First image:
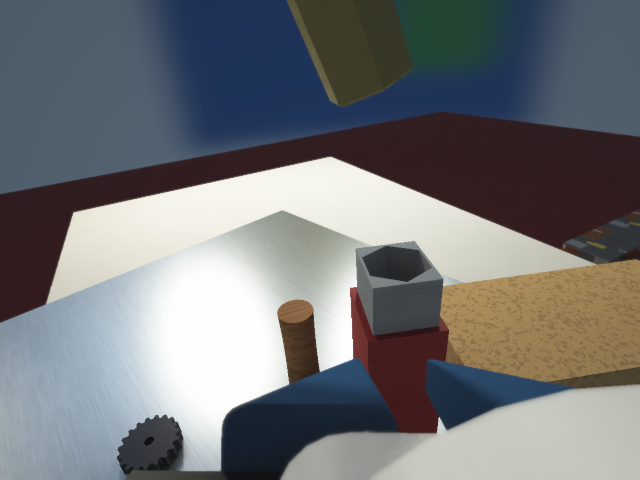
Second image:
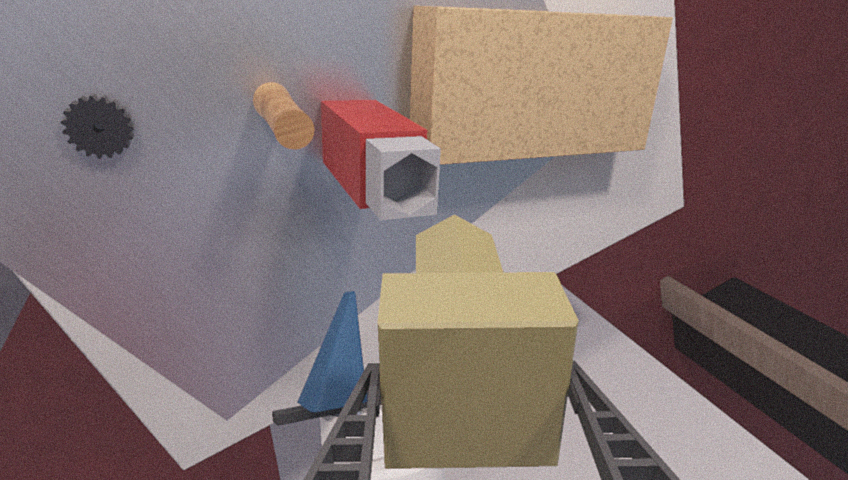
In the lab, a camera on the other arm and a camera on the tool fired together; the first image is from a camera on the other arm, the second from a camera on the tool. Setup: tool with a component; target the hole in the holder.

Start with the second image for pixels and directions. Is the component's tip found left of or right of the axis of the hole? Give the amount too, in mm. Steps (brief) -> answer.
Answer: Leading end at (453, 253), hole at (410, 184)
Gap along the axis ≈ 80.4 mm
Pushed straight in, it lands at (388, 189)
Its miss has a component of 22.2 px left
Scale that way ≈ 1.81 px/mm
Offset = 22.2 / 1.81 = 12.3 mm
=> left, 12.3 mm

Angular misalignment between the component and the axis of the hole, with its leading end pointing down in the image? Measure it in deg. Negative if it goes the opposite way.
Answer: 0

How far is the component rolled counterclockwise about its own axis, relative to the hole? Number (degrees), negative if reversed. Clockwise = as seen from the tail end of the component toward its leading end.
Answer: 3

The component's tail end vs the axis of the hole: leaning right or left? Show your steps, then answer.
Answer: Leading end at (453, 253)
50 mm back along its center line: (463, 325)
If it were straight, that would be at (519, 318)
The difference has a component of 52.0 px left
At about 2.9 px/mm, that's 52.0 / 2.9 = 17.9 mm
Its tail end leans asin(17.9 / 50) = 21° that way, so its leading end points right
=> left
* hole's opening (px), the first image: (395, 262)
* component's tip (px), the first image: (370, 87)
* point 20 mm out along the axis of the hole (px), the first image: (396, 225)
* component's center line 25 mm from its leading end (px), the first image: (344, 17)
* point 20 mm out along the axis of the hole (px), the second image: (424, 197)
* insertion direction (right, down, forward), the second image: [-0.37, -0.39, 0.84]
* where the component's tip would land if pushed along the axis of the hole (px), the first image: (372, 267)

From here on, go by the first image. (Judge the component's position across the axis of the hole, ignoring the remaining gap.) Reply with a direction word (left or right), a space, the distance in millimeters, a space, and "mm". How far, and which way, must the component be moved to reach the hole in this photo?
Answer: right 11.3 mm

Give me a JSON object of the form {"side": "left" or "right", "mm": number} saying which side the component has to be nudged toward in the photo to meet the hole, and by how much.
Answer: {"side": "right", "mm": 11.3}
